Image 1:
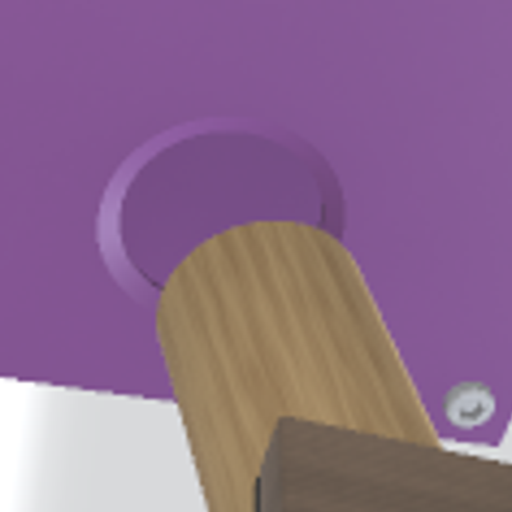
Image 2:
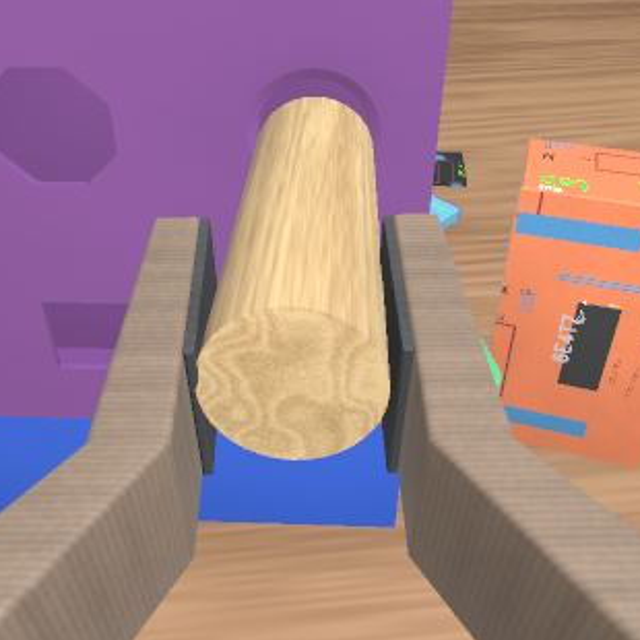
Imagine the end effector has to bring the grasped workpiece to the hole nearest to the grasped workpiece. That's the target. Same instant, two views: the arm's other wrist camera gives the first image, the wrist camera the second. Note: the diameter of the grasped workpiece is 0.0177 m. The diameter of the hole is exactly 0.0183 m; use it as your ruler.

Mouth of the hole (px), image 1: [222, 225]
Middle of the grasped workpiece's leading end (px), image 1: [260, 309]
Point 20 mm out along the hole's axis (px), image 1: [247, 363]
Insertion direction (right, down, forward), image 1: [-0.12, -0.57, 0.82]
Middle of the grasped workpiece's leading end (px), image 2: [314, 152]
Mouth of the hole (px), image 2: [312, 131]
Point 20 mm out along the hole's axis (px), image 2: [309, 195]
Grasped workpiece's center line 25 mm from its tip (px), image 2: [306, 231]
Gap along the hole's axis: 11.4 mm
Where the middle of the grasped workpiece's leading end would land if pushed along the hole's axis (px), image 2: [316, 119]
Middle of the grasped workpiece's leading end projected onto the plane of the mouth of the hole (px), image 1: [245, 234]
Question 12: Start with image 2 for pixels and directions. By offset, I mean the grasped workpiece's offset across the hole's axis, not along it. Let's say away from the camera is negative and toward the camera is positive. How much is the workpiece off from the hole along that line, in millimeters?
+2.3 mm
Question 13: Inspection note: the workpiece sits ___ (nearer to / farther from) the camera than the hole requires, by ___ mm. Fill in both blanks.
Nearer to, 2.3 mm
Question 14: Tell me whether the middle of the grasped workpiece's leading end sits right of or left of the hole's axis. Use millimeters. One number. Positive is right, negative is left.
0.4
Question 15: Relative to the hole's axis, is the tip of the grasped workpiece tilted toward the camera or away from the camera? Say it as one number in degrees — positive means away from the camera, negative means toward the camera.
6
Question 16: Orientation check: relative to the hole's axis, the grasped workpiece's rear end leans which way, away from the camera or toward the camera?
Toward
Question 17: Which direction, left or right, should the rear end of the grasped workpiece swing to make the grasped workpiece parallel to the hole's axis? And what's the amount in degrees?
Right, 1°
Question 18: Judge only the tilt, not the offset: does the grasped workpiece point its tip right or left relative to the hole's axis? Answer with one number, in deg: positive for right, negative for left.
1
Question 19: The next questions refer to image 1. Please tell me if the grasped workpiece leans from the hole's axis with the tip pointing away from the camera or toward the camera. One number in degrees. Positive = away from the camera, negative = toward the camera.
-1
